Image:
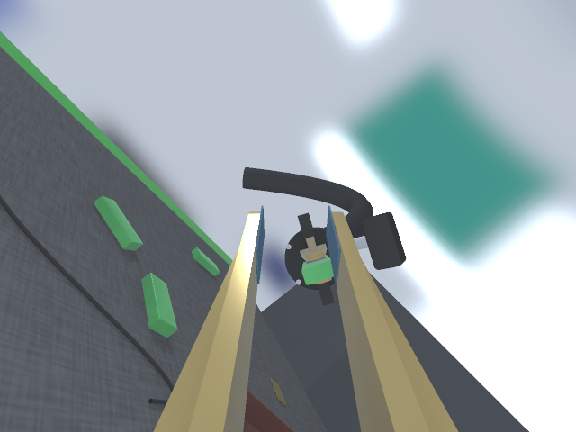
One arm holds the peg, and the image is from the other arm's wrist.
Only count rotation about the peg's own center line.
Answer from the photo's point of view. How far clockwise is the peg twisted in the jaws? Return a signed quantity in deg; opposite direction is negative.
-3

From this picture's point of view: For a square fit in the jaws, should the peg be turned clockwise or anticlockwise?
clockwise
